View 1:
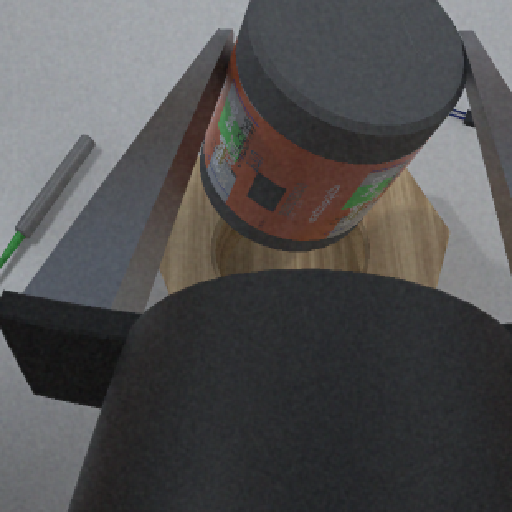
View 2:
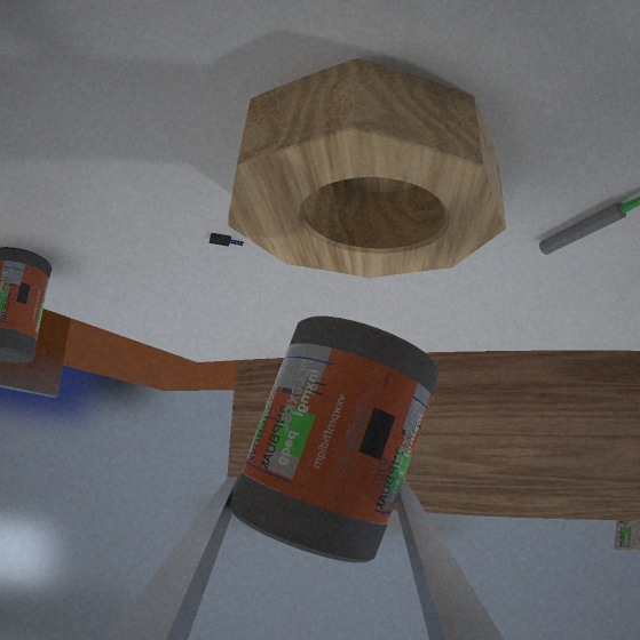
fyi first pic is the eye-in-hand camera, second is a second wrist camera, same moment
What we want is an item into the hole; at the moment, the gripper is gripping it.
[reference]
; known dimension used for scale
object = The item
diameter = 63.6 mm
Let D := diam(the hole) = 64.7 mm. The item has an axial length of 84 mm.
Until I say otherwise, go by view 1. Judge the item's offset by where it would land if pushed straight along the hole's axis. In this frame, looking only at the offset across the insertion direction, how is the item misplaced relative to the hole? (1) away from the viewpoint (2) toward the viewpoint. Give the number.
1
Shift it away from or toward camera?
Toward
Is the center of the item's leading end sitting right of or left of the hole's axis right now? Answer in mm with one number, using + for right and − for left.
0.7
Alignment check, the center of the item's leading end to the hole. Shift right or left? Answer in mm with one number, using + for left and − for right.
0.7
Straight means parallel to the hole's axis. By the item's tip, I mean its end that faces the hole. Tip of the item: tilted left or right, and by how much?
Left by 16°
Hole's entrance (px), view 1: x=290, y=248
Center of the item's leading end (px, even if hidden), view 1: x=285, y=173
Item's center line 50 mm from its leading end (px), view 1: x=326, y=99
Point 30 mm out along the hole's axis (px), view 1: x=287, y=220
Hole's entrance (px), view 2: x=374, y=220
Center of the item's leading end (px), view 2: x=368, y=347
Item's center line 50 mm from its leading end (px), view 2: x=329, y=458
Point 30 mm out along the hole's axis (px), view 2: x=372, y=279
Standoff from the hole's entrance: 58.8 mm
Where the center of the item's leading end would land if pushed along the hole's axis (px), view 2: x=373, y=226
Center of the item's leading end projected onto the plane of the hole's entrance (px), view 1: x=290, y=236
